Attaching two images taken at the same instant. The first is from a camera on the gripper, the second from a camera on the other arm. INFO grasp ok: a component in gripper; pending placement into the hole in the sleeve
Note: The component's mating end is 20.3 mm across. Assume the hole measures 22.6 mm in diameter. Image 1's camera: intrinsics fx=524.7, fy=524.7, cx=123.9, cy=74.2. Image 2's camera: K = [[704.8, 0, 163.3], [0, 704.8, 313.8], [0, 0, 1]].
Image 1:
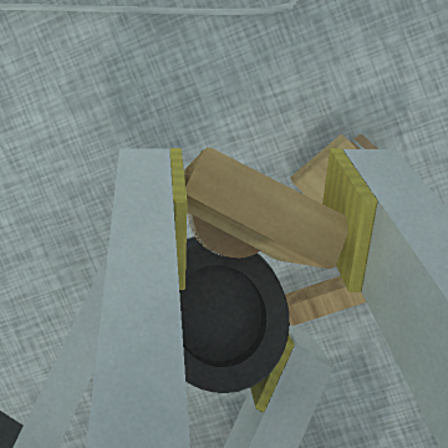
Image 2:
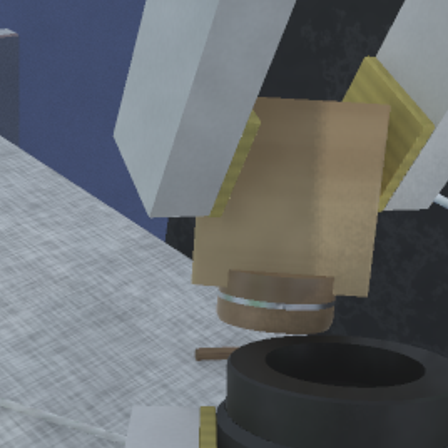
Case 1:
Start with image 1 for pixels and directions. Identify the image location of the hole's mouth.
(219, 314)

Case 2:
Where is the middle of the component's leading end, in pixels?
(227, 214)

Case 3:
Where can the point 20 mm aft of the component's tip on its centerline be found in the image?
(245, 210)

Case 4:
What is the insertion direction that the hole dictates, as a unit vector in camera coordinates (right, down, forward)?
[0.05, 0.29, 0.95]

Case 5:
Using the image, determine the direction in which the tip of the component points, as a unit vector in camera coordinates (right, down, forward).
[-0.01, 0.29, 0.96]

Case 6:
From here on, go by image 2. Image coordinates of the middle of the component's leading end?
(273, 321)

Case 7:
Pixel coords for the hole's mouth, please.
(343, 362)

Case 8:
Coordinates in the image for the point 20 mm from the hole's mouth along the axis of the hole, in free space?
(352, 224)

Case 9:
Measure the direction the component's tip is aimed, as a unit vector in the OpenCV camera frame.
[-0.06, 0.98, 0.19]

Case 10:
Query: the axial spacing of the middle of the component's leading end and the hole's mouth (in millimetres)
1

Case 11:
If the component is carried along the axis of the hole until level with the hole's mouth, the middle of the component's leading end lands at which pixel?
(273, 325)

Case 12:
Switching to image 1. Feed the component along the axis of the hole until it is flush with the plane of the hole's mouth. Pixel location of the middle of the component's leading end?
(226, 214)

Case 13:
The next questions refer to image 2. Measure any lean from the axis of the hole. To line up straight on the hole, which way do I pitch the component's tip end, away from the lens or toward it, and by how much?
Away from the lens, 2°

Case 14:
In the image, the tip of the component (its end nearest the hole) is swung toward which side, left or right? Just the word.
left

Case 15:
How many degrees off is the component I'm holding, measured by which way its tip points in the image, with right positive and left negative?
-3°

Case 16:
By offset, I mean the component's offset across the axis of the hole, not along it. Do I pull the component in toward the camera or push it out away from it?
Pull it in toward the camera, 21 mm.

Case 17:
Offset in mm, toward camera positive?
-21 mm

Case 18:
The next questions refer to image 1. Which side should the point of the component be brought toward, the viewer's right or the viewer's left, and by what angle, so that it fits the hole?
The viewer's right, 4°

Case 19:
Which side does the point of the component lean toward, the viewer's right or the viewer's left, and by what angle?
The viewer's left, 4°
